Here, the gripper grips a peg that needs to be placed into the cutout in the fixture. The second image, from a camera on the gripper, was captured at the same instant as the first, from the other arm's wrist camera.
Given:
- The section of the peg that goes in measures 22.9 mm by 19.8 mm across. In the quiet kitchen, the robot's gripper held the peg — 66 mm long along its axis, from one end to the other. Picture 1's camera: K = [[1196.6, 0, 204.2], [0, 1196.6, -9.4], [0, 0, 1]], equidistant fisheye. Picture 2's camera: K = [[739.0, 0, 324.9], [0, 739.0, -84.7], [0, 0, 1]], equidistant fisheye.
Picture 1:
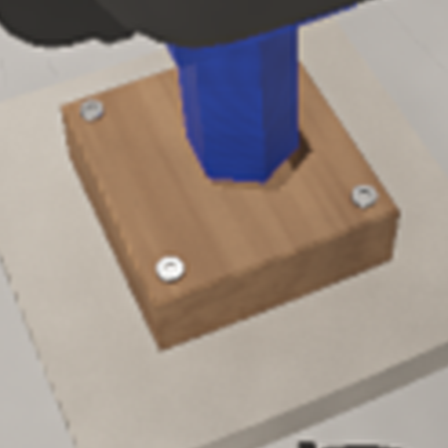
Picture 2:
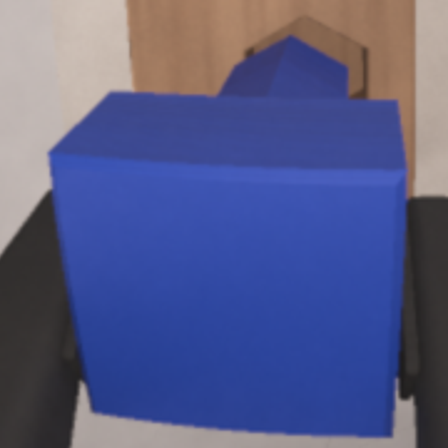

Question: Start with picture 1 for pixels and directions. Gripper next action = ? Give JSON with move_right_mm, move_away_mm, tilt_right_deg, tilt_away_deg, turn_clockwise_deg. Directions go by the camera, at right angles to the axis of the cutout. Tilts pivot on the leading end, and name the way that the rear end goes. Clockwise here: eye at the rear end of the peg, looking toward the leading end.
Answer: {"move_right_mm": 1.9, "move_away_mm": 2.1, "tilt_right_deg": 2, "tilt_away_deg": 1, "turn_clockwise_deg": -1}
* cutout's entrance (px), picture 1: (251, 144)
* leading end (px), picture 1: (242, 141)
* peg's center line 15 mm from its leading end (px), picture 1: (239, 93)
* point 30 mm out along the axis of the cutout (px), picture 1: (252, 43)
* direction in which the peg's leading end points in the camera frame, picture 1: [0.06, 0.70, 0.71]
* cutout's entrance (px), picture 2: (306, 84)
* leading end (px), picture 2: (291, 97)
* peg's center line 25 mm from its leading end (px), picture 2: (275, 153)
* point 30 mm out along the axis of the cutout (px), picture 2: (301, 149)
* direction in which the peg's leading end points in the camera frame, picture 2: [0.05, -0.09, 1.00]
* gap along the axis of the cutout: 3.7 mm
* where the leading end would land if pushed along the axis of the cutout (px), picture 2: (292, 90)
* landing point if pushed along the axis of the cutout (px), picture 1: (242, 152)
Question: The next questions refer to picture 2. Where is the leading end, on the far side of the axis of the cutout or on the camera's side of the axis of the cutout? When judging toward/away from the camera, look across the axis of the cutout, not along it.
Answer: far side
